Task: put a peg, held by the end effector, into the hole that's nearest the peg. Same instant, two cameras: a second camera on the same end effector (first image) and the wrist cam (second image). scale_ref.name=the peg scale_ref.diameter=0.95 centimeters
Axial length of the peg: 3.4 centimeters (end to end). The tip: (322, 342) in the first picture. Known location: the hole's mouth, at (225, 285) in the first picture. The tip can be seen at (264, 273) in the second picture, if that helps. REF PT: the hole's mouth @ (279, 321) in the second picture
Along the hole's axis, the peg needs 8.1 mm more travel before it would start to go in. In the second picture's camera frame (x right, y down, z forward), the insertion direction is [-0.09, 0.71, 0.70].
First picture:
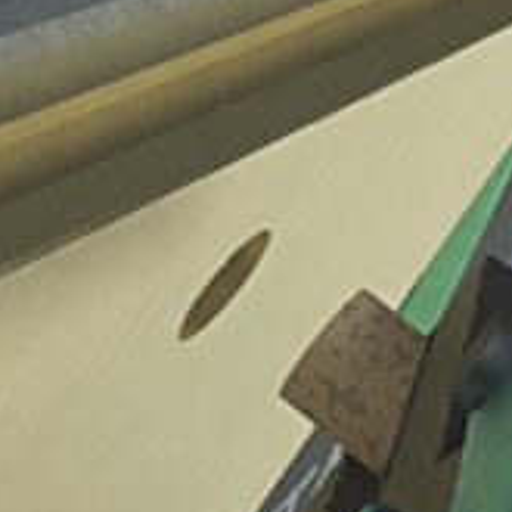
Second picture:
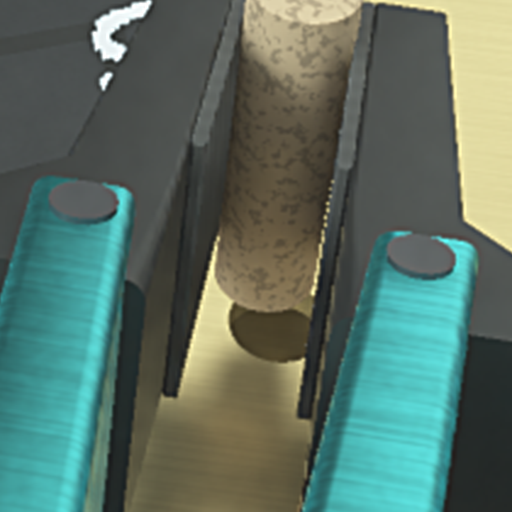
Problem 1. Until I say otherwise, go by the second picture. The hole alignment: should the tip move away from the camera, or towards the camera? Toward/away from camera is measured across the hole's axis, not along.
away
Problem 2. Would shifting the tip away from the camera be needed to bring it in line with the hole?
yes
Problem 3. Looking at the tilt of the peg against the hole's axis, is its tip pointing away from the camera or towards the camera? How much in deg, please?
towards, 2 deg
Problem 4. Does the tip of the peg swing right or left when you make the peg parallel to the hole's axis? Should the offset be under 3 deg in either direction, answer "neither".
neither
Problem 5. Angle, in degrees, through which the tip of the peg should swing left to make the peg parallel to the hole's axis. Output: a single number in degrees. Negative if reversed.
-1
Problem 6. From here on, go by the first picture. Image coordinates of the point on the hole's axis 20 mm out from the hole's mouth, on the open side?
(446, 466)
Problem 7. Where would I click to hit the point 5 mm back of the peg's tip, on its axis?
(379, 387)
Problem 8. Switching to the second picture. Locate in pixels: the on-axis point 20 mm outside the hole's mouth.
(299, 181)
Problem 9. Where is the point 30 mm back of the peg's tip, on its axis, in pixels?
(300, 28)
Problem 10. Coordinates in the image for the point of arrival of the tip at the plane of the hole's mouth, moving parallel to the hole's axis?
(257, 327)
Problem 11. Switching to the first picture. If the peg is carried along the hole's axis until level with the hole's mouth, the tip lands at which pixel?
(231, 268)
